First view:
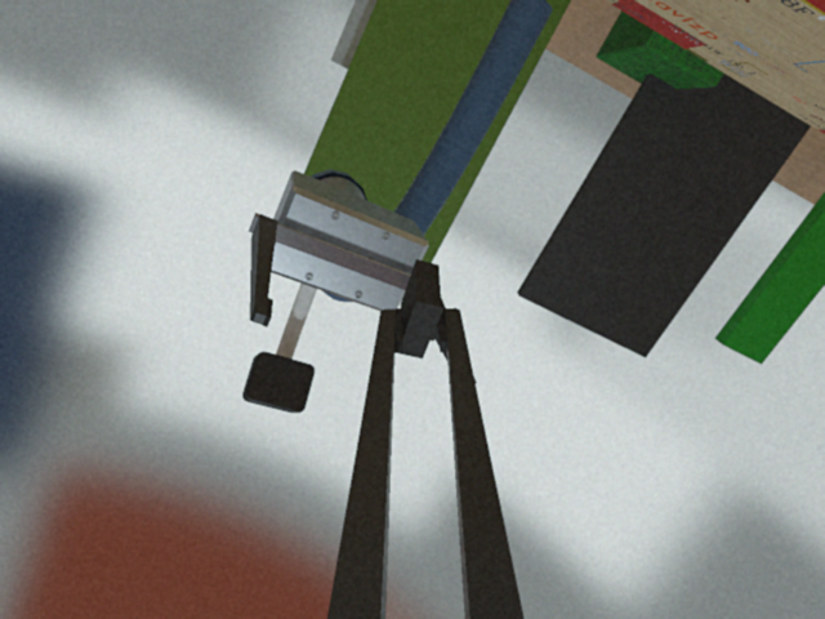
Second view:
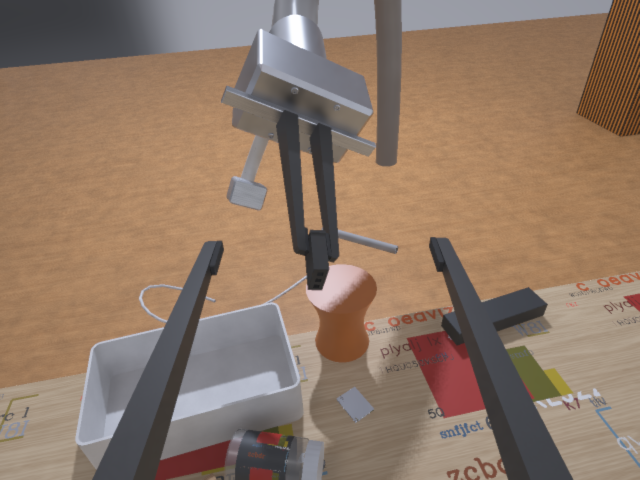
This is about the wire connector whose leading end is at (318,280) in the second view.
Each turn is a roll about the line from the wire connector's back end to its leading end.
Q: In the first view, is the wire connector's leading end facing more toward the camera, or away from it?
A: Away
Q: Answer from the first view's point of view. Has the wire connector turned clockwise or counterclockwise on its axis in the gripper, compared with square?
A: Clockwise
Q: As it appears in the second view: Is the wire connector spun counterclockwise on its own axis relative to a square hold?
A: Yes
